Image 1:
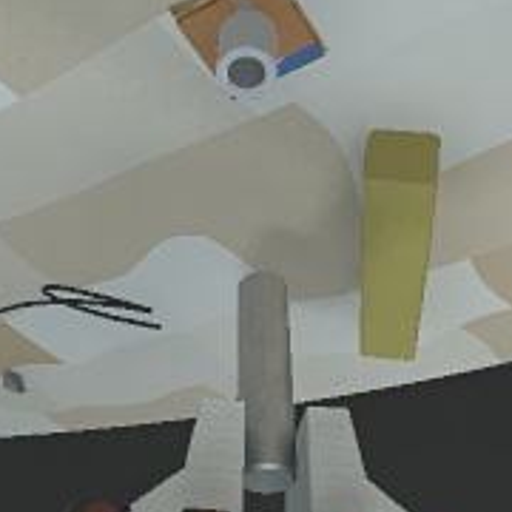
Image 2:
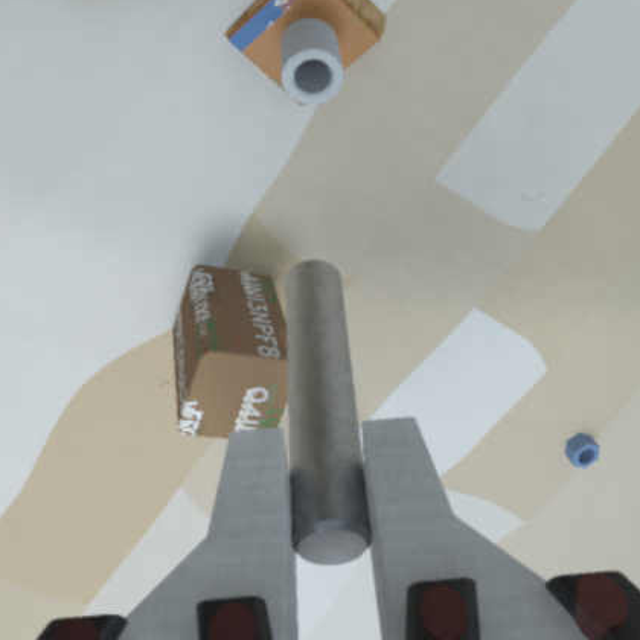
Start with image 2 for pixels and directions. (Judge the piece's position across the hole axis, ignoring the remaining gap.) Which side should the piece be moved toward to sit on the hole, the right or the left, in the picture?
right

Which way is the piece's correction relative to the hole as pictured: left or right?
Right

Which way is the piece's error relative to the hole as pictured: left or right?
Left

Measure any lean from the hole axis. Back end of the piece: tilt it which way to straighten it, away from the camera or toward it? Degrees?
Toward the camera, 2°

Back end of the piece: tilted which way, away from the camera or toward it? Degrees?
Away from the camera, 2°
